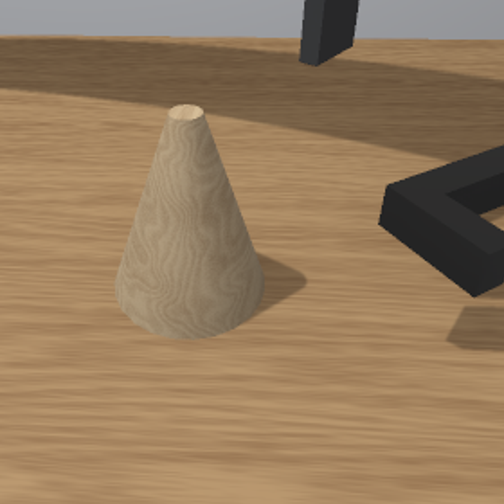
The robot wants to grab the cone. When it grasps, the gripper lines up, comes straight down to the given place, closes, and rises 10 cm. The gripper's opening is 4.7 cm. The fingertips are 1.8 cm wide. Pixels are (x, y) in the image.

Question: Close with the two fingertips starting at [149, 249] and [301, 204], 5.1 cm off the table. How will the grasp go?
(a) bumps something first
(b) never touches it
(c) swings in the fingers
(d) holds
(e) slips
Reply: b
